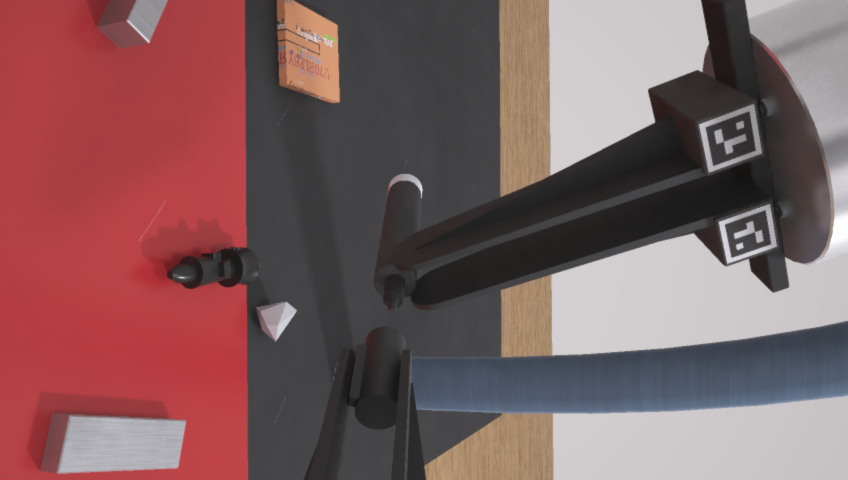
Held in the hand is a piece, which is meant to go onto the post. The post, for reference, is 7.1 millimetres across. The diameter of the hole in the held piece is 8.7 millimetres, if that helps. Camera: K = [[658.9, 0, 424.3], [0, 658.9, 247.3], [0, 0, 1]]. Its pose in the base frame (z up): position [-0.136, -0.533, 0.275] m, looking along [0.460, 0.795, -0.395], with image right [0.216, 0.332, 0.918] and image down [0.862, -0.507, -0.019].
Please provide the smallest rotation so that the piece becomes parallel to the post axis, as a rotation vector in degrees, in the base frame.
[0, 0, 0]
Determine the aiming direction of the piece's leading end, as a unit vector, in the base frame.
[0.00, 0.95, -0.32]
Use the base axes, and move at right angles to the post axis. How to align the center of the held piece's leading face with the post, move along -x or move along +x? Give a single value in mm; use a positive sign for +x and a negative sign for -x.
3
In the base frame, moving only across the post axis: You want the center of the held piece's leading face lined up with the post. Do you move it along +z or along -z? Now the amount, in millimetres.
0 mm
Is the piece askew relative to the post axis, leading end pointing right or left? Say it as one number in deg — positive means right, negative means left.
0
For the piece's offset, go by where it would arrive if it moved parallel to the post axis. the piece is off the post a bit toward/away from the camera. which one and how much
toward, 3 mm
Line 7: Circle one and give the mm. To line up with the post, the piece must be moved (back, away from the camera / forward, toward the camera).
Back, away from the camera, 3 mm
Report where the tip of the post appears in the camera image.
x=391, y=311
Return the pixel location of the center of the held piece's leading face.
x=385, y=342
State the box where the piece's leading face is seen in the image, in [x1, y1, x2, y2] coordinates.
[365, 325, 405, 358]
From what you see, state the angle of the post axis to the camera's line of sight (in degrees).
34°
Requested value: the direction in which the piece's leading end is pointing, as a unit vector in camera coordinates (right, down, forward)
[0.02, -0.47, 0.88]
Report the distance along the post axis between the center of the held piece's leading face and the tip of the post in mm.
20 mm
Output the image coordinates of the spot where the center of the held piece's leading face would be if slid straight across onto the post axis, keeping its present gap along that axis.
x=387, y=350
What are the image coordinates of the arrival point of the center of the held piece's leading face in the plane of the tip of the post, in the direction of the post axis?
x=390, y=303
